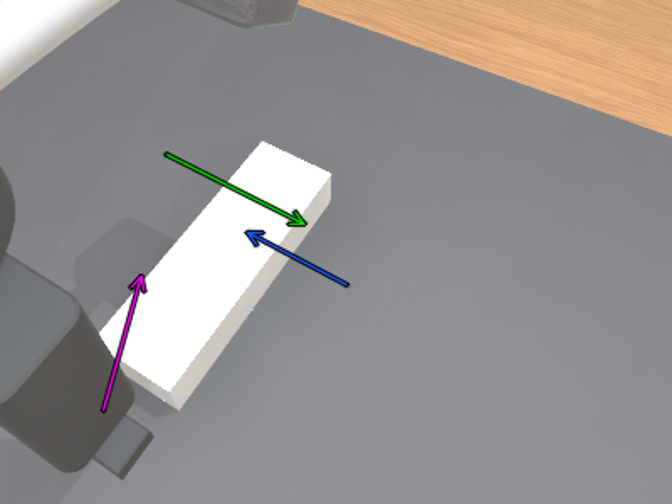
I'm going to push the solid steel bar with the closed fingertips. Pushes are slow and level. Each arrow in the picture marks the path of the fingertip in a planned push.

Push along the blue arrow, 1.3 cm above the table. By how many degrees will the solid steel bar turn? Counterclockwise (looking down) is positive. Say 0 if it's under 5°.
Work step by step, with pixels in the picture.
The push goes from (347, 285) to (247, 232).
In the picture, it goes mostly left.
The center of mass is at (224, 263).
The push's line passes above the center of mass.
Pushing left, above the center of mass, turns it counterclockwise.
Answer: 21
